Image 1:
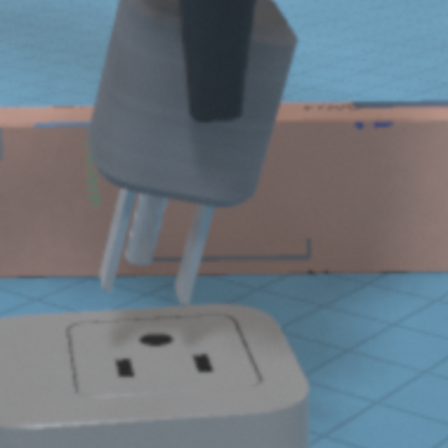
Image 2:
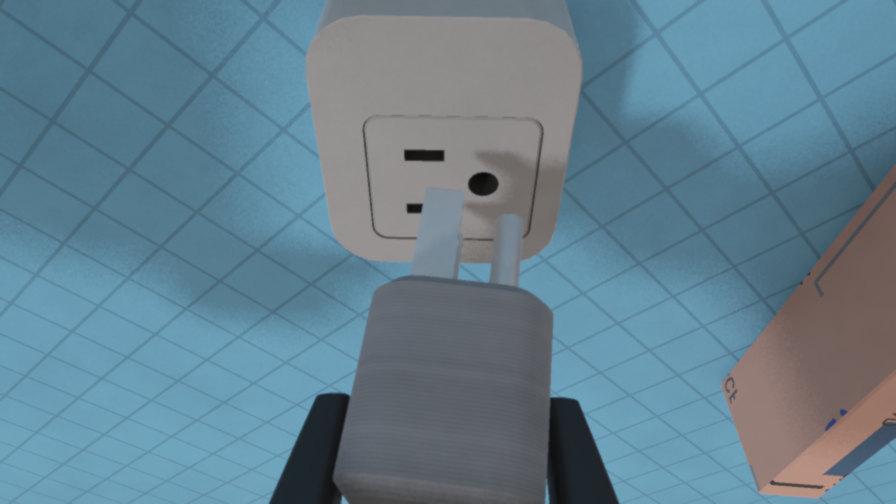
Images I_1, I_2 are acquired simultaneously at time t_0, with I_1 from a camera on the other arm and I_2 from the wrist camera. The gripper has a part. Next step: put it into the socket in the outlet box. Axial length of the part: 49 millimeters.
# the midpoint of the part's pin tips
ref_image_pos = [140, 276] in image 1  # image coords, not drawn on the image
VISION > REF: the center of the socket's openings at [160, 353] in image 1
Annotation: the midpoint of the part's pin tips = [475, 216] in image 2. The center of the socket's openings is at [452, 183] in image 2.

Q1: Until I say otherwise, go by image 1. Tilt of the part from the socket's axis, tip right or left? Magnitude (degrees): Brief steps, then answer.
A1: Tip at [140, 276]
30 mm back along its center line: [183, 108]
If it were straight, that would be at [136, 99]
The difference has a component of 46.7 px right
At about 6.27 px/mm, that's 46.7 / 6.27 = 7.4 mm
Its rear end leans asin(7.4 / 30) = 14° that way, so its tip points left
Final answer: left, 14 degrees
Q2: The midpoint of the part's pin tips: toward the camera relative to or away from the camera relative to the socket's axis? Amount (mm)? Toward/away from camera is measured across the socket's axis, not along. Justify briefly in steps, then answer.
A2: Image 1: tip at [140, 276], socket at [160, 353]
Image 2: tip at [475, 216], socket at [452, 183]
Let g be the gap along the axis, d the offset away from image 1's camera, and s the offset to the right in image 1
s ≈ -3.0 mm
In image 1 it looks 12.6 mm out along the axis: 0.92 g + 0.39 d = 12.6
In image 2 it looks 4.1 mm across the axis (right is positive): 0.99 d - 0.1 s = 4.1
Solving: g = 12.1 mm, d = 3.8 mm
Final answer: away, 3.8 mm
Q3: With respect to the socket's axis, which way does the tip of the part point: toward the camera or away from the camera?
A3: away
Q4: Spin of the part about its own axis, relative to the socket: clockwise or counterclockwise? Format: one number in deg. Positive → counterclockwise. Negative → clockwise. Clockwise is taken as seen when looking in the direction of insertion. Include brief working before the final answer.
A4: Across its tip, its midline runs from [98, 269] to [181, 283]
Matched to the socket, that would run from [98, 269] to [181, 283]
So it's rolled about 0°
Final answer: 0
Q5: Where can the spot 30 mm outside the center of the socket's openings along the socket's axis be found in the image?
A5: [156, 177]
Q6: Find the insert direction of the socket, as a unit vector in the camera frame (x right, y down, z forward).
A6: [0.02, 0.97, 0.24]
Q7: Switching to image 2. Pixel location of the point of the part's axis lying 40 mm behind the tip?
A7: [445, 452]
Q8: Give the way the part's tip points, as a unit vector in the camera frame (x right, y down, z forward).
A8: [0.13, -0.85, 0.52]
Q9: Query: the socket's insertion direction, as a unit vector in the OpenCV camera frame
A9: [0.02, -0.70, 0.71]
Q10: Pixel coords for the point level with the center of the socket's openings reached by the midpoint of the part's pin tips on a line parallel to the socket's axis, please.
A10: [474, 173]
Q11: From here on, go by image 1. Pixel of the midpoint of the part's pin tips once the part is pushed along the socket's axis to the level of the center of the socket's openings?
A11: [142, 344]
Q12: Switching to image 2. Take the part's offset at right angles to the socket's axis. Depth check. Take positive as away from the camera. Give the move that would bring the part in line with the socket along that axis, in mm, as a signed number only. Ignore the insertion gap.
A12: +2.5
